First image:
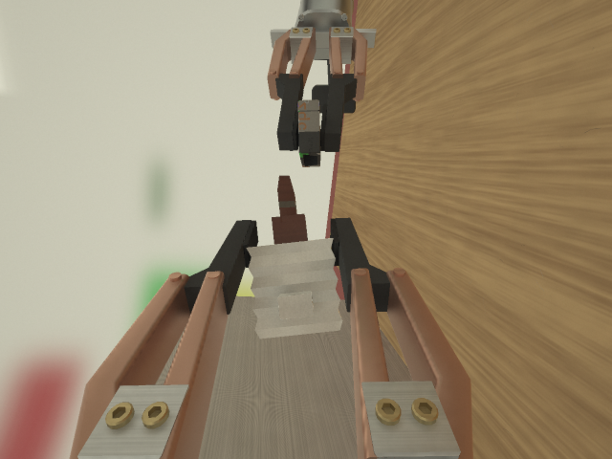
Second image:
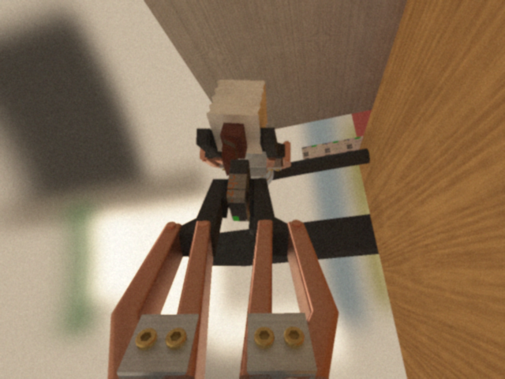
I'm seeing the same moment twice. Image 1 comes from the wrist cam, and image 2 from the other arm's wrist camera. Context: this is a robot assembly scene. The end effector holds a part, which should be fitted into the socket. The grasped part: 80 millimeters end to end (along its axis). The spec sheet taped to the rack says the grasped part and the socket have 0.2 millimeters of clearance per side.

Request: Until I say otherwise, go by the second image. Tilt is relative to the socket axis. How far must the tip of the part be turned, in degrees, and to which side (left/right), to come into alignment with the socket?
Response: 5 degrees, right
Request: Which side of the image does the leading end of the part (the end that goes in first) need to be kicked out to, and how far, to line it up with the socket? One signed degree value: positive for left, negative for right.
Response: -5°
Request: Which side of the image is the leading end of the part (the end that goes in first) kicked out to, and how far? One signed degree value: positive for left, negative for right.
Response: 5°
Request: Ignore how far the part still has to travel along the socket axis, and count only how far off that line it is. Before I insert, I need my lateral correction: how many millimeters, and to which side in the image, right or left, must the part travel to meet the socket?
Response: 11.1 mm, right
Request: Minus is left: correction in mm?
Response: 11.1 mm
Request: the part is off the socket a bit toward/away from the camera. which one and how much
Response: away, 15.6 mm
